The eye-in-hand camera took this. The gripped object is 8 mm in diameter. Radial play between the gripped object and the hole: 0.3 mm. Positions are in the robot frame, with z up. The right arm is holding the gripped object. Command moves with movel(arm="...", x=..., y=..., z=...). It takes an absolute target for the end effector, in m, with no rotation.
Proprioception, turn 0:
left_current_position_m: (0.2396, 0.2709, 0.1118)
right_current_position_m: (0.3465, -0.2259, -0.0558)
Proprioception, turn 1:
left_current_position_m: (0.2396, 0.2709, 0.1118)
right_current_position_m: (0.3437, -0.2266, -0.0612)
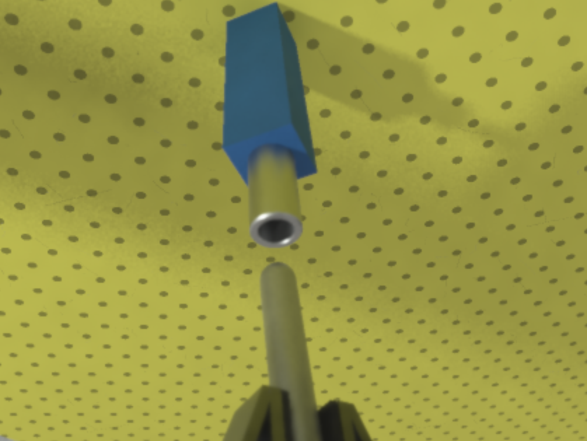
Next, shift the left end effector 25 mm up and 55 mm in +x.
movel(arm="left", x=0.2946, y=0.2709, z=0.1368)
